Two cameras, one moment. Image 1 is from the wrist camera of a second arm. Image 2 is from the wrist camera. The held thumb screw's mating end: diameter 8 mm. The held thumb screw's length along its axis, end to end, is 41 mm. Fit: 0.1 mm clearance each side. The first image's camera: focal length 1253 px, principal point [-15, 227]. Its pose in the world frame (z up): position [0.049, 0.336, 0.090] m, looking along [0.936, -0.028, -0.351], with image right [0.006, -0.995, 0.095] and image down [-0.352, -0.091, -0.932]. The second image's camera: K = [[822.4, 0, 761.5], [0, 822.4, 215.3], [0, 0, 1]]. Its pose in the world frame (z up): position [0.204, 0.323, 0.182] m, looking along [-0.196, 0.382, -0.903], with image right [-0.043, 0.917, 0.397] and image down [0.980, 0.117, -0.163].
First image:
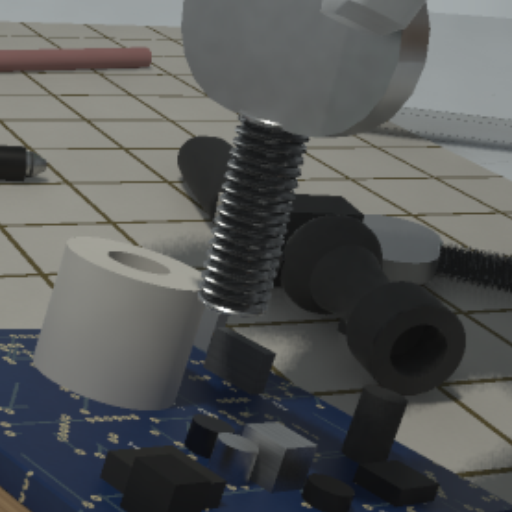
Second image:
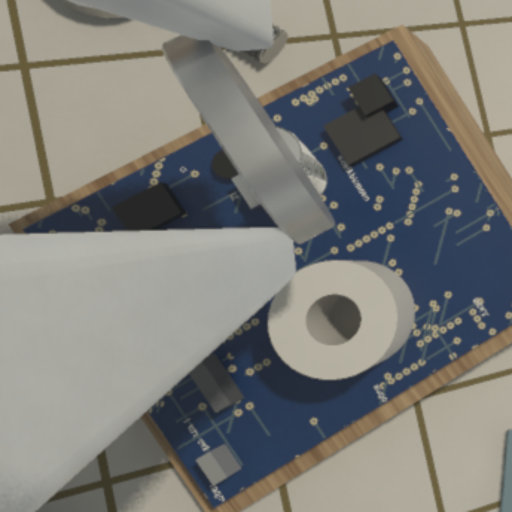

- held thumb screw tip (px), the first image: [231, 304]
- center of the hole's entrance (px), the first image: [139, 262]
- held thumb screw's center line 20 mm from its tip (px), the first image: [273, 130]
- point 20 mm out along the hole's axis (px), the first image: [185, 111]
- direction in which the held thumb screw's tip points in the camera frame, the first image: [-0.16, 0.94, 0.31]
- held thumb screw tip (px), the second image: [300, 180]
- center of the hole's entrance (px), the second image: [333, 319]
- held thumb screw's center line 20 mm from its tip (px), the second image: [272, 155]
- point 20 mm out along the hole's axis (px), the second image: [293, 329]
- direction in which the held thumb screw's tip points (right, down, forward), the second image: [-0.33, 0.13, 0.93]
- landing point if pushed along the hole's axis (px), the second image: [305, 182]
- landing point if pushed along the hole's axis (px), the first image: [223, 328]

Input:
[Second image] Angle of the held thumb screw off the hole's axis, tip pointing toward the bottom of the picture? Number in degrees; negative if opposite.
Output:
4

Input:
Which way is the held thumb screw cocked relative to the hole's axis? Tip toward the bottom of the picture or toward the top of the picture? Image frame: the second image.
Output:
down

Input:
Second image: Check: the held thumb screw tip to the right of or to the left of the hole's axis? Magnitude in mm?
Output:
5 mm left

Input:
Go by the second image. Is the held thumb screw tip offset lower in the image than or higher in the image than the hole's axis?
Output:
higher

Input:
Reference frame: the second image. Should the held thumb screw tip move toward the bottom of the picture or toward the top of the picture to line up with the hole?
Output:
down

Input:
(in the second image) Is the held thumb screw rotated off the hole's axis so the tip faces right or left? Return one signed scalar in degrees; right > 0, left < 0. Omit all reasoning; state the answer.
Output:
-6

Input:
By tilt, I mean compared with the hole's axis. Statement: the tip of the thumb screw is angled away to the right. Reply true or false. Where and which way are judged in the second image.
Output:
false

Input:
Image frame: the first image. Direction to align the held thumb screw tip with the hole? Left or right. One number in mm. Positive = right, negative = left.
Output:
-12

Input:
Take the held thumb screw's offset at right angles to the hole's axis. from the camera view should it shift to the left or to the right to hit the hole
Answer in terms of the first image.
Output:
to the left

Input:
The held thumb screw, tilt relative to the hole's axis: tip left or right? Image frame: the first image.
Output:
right
